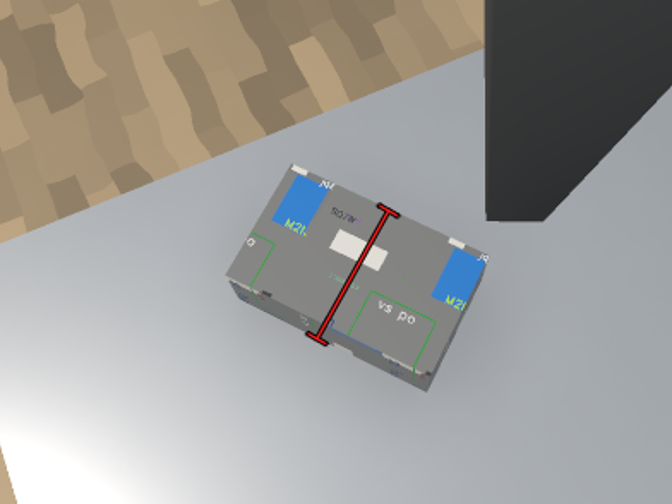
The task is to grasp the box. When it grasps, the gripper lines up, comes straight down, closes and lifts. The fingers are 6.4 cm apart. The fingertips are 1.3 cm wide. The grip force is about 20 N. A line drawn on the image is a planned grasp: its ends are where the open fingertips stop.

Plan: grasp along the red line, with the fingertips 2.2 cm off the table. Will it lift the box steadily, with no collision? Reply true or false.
true
